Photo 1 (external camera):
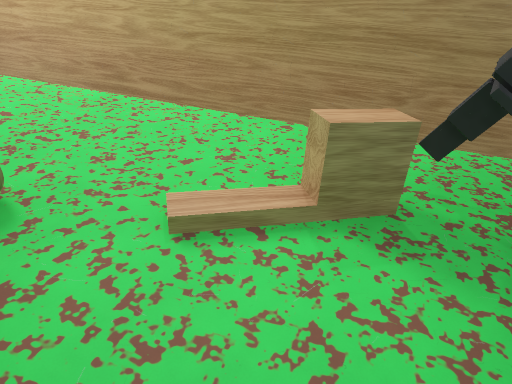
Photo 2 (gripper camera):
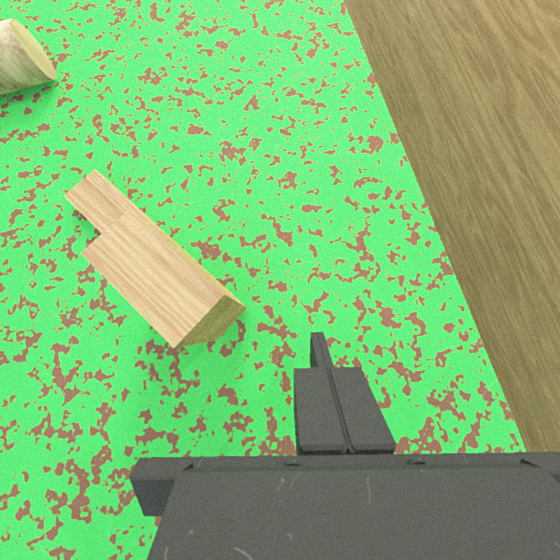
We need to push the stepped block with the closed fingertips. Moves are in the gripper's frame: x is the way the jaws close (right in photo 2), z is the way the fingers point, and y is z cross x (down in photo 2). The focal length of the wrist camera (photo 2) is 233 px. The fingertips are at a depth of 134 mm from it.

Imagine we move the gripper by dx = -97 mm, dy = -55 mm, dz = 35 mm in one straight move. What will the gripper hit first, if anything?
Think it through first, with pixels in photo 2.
Path of the gripper's tip: (315, 346) to (156, 242)
Height above the table: 29 mm to 29 mm
After 44 mm, a finger hits the stepped block at (211, 312).
Answer: The stepped block
